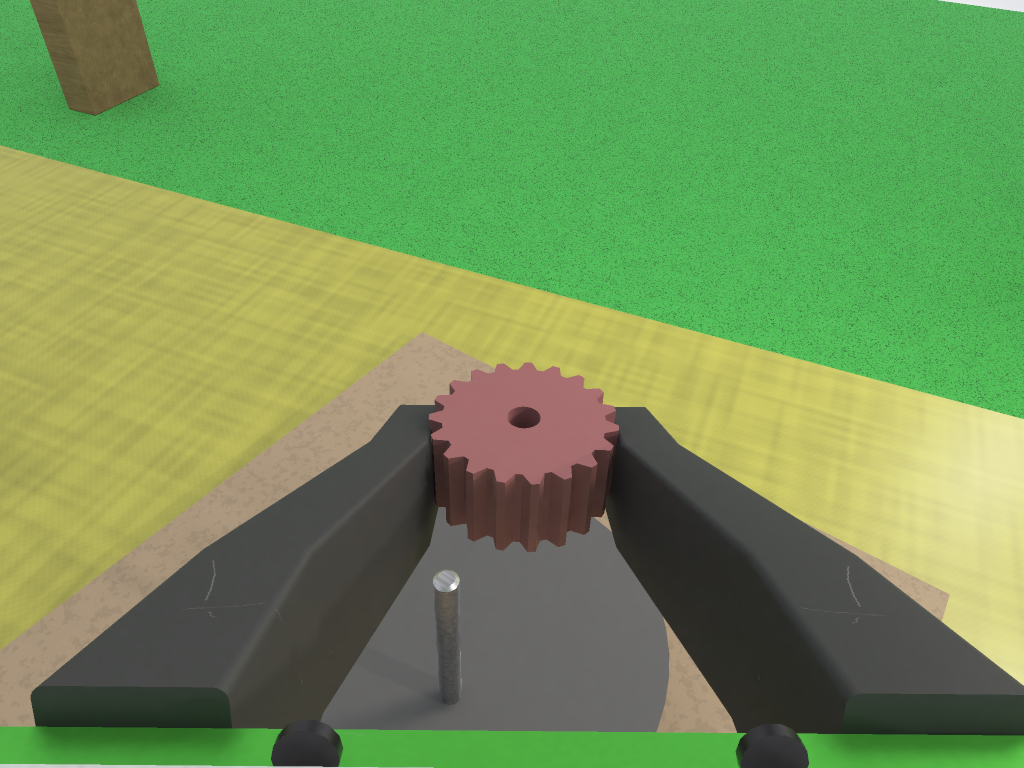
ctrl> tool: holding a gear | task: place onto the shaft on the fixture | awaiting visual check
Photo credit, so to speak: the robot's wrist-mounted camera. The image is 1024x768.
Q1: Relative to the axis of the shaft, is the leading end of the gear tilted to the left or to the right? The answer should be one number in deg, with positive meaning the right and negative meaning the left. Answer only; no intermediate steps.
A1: 1
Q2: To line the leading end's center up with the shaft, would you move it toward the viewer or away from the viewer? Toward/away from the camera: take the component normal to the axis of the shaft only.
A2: toward
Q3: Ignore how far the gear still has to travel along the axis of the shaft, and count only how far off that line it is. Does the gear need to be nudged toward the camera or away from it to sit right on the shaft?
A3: Toward it
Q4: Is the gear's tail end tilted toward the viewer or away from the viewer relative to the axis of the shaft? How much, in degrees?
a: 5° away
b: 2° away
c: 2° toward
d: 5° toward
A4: a
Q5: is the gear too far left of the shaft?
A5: no
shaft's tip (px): [446, 578]
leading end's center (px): [521, 483]
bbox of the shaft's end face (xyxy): [436, 570, 455, 586]
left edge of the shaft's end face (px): [436, 578]
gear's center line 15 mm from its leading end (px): [523, 421]
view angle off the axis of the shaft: 33°
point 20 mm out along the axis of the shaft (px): [443, 518]
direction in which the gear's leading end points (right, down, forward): [-0.02, 0.80, 0.60]
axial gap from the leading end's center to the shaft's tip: 27.1 mm
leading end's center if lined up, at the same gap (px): [442, 494]
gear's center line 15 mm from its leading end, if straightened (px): [524, 427]
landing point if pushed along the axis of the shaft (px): [515, 567]
